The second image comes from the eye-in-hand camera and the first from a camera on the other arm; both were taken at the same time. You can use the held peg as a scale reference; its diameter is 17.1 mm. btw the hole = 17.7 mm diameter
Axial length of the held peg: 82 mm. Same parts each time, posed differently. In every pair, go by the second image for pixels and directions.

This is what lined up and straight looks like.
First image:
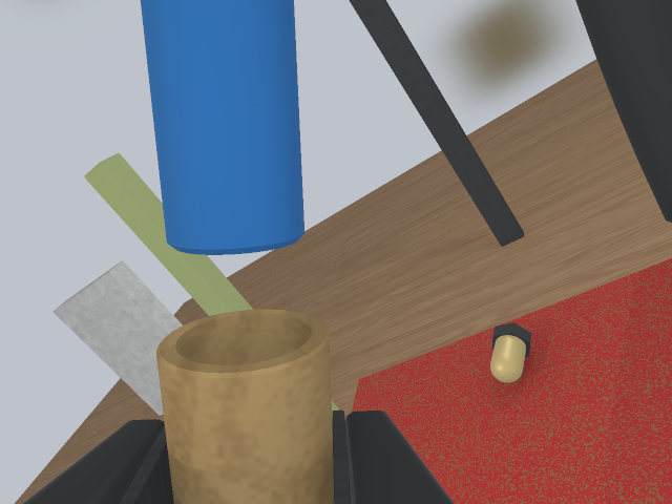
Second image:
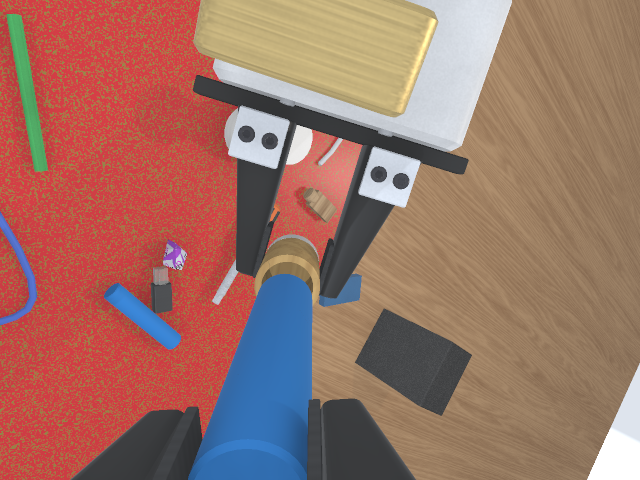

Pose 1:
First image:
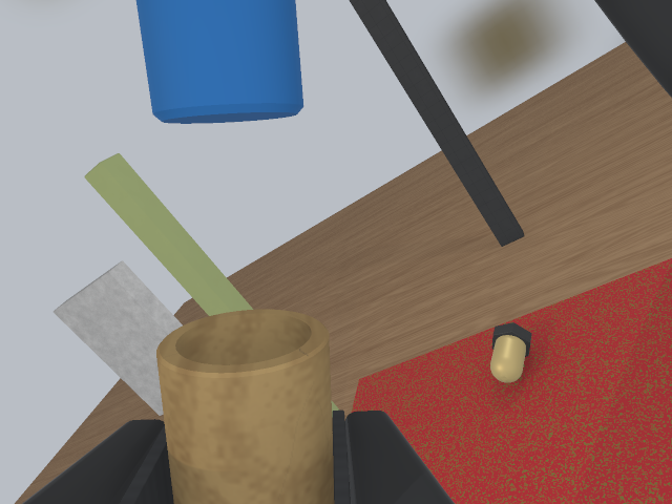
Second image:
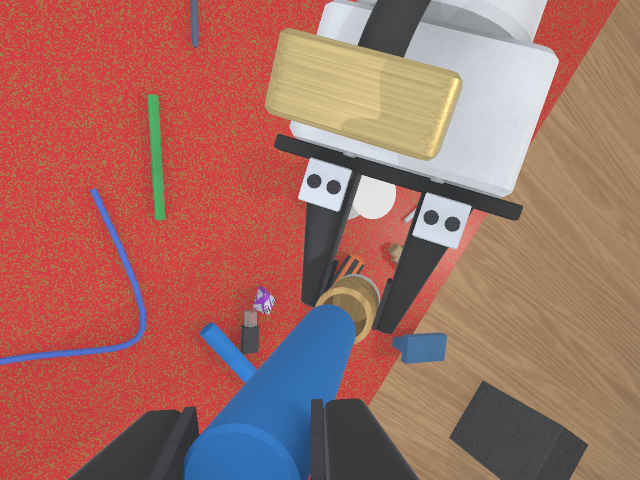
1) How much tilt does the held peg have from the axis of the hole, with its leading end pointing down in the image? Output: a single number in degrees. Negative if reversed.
0
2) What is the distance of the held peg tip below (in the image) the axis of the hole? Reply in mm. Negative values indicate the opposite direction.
-2
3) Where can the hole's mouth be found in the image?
(342, 317)
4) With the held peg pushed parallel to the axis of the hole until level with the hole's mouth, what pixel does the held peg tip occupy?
(342, 311)

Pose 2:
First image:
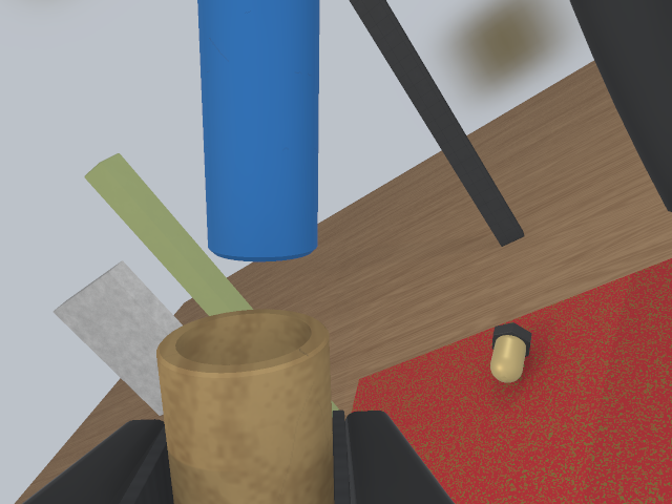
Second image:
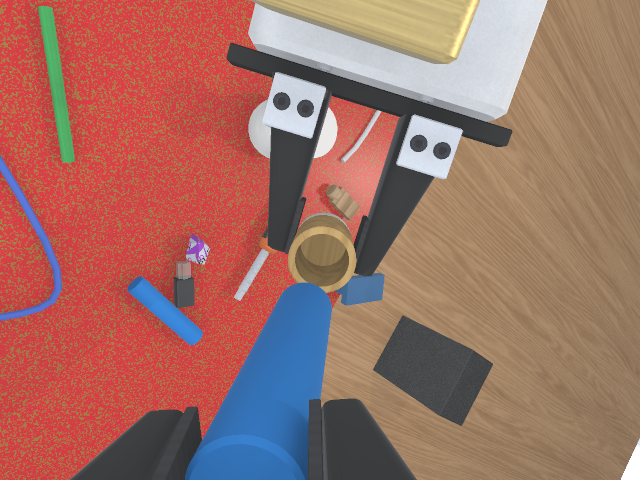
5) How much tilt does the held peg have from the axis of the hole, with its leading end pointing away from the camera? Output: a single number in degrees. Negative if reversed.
+1
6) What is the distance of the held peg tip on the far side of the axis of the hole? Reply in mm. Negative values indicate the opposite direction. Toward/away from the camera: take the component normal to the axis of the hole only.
+14
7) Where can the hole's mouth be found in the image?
(322, 260)
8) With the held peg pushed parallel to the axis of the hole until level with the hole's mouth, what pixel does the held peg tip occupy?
(306, 299)

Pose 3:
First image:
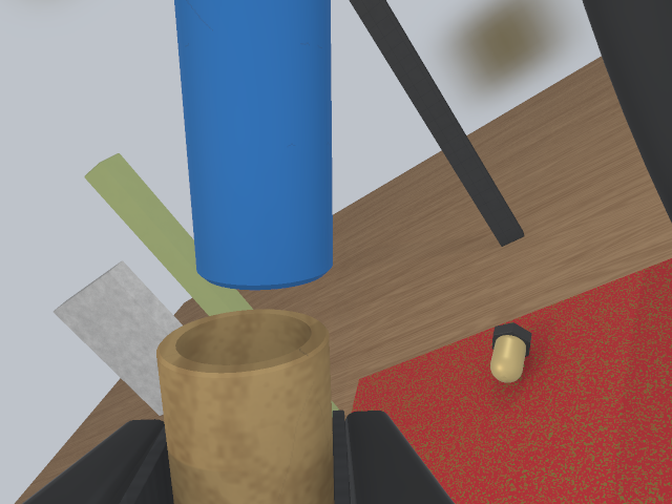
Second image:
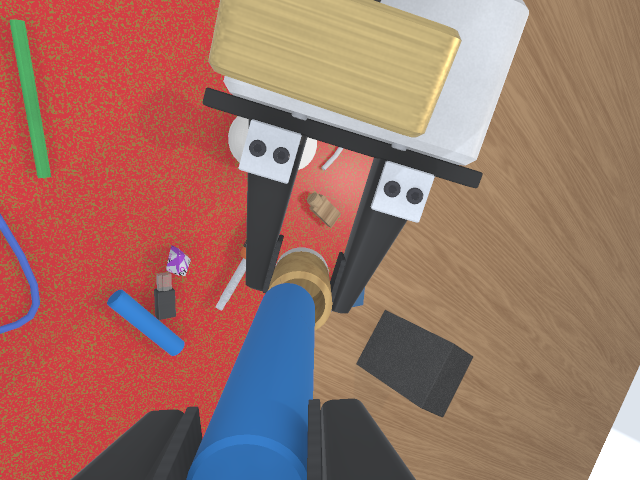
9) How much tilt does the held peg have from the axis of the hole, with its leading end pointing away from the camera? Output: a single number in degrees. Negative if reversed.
+2
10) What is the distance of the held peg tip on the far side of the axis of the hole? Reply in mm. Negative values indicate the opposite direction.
-1
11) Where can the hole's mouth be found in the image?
(298, 303)
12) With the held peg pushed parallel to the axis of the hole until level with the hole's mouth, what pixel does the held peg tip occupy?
(289, 299)
